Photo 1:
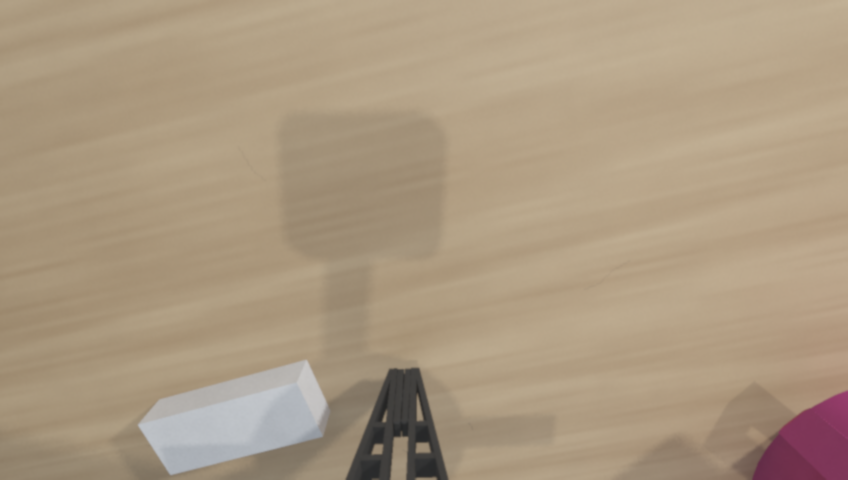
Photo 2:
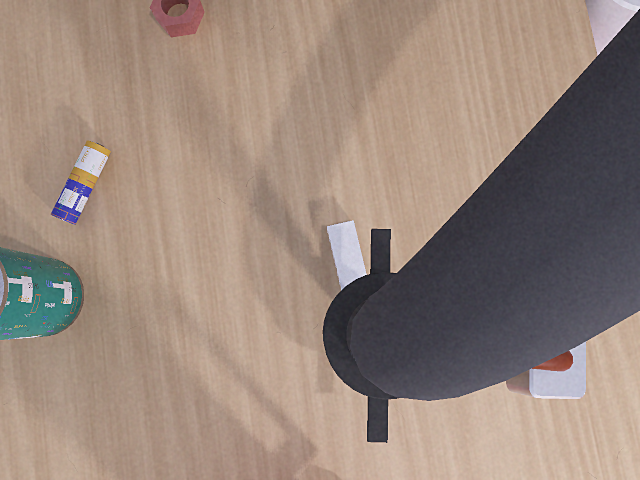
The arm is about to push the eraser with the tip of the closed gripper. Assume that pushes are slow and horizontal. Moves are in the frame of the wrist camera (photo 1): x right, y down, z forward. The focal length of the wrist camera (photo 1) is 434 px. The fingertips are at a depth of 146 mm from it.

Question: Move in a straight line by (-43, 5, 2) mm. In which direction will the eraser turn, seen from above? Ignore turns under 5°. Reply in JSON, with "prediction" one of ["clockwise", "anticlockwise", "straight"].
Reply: {"prediction": "anticlockwise"}
